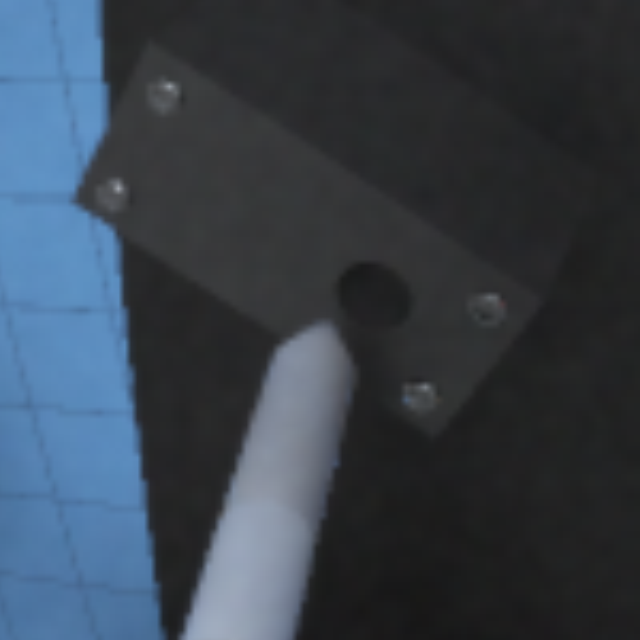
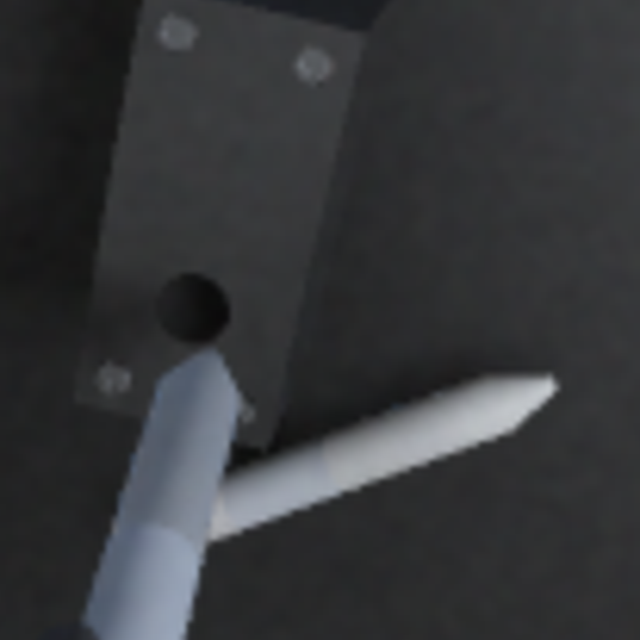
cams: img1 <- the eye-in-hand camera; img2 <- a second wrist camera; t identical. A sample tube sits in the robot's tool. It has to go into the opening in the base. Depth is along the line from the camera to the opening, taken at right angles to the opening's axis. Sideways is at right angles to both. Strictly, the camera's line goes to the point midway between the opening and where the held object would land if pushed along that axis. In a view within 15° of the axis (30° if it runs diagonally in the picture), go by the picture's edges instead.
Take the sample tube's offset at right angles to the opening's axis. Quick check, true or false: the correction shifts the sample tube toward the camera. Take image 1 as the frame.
False
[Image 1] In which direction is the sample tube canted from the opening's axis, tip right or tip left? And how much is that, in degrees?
Left, 9°
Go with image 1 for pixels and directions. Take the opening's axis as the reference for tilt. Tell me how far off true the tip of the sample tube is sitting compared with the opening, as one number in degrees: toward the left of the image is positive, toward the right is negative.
9°
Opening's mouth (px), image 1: (374, 296)
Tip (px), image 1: (325, 330)
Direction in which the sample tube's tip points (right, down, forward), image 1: [0.03, -0.66, 0.75]
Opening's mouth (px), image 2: (192, 309)
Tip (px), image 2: (210, 358)
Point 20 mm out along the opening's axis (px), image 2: (156, 366)
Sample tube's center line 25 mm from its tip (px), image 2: (175, 477)
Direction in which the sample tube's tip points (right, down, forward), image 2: [0.03, -0.66, 0.75]
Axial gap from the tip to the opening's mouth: 20.8 mm
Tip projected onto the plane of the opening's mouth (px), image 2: (243, 299)
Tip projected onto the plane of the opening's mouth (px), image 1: (377, 249)
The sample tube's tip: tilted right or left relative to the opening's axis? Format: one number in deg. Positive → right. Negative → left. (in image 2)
-7
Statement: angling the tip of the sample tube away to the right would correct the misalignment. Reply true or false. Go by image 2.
true
